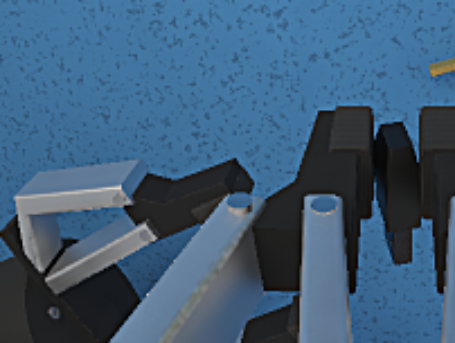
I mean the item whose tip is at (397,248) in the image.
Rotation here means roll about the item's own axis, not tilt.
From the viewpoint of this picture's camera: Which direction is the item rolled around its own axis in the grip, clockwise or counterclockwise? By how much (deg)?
counterclockwise, 13 degrees
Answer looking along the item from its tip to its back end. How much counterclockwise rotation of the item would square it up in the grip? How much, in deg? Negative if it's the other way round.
13
